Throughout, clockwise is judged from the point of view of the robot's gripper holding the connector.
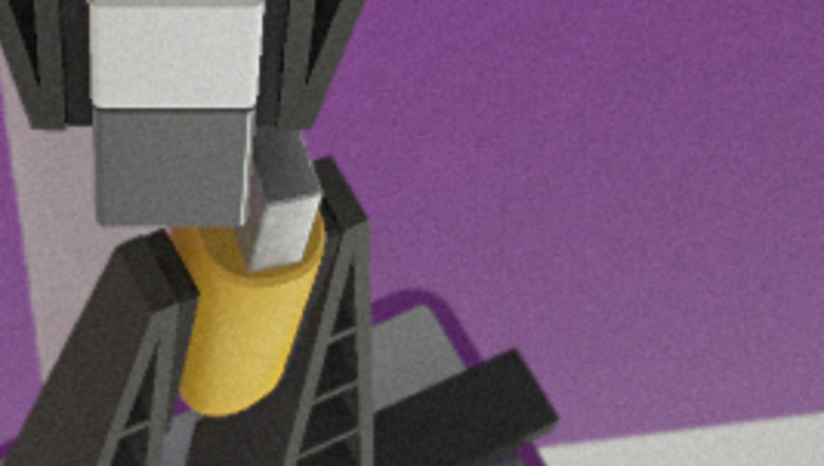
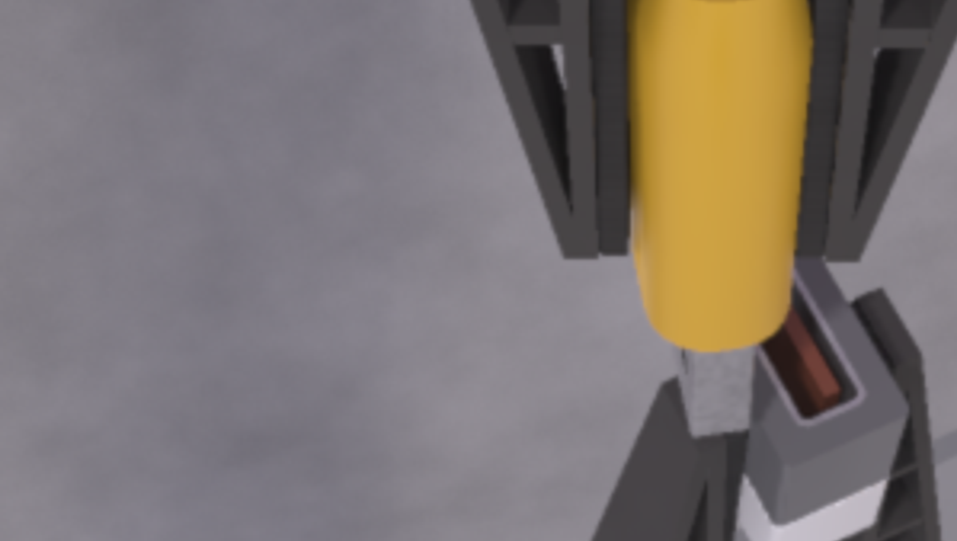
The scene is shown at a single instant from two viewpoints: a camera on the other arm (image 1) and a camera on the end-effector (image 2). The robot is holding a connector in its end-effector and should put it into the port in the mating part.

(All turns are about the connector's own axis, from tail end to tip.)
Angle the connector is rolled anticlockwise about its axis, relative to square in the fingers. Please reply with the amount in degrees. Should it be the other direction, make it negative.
11
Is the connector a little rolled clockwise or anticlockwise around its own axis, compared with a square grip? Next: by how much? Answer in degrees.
anticlockwise, 11°
